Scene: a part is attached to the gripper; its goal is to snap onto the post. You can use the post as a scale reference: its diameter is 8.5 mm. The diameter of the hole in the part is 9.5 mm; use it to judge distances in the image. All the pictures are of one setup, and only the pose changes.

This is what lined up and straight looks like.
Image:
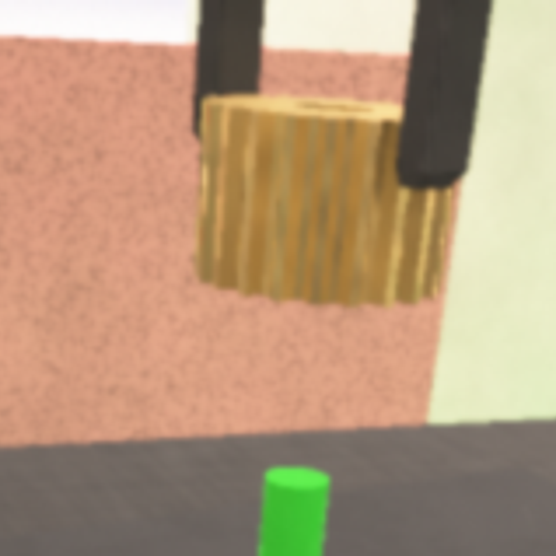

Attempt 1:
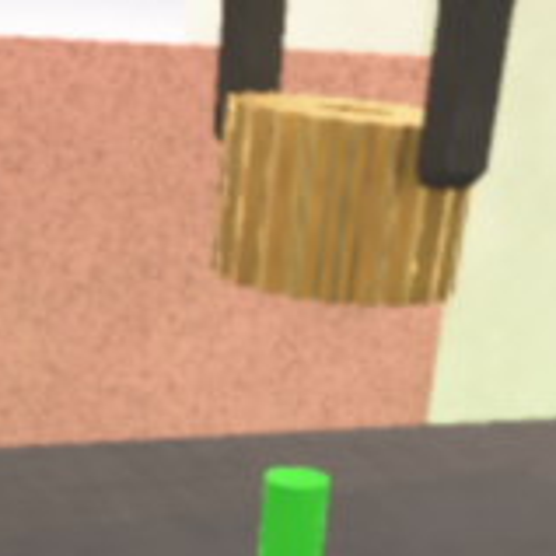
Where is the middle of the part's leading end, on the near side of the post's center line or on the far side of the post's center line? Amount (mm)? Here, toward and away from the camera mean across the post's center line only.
3.4 mm to the far side
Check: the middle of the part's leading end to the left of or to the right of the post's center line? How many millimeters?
1.9 mm right
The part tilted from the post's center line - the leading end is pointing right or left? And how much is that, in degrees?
2° left
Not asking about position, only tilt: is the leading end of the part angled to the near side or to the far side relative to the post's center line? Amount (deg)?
1° to the far side
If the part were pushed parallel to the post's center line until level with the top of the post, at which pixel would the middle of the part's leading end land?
(312,471)

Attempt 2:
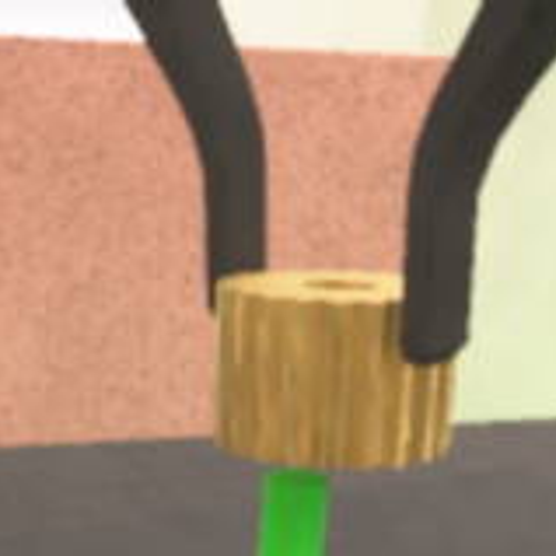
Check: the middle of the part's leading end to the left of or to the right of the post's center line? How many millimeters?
3.9 mm right
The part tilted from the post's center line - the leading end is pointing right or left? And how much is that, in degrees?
3° right
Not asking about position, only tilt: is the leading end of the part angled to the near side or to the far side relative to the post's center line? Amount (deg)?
3° to the near side
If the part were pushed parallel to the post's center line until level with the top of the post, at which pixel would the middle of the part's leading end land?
(326,479)

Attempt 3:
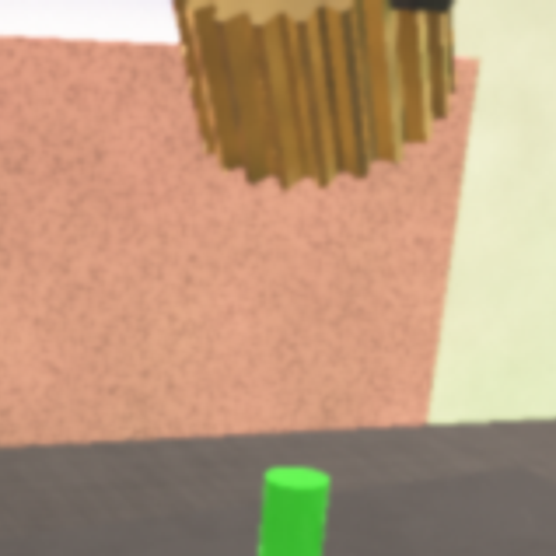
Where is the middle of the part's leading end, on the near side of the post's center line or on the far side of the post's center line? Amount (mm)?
2.7 mm to the far side
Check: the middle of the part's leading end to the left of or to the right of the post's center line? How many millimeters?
1.1 mm left
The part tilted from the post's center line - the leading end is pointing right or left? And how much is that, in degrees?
12° right
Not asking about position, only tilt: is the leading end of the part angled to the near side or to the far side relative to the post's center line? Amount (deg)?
30° to the far side
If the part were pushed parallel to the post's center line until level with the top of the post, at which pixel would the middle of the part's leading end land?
(289,471)
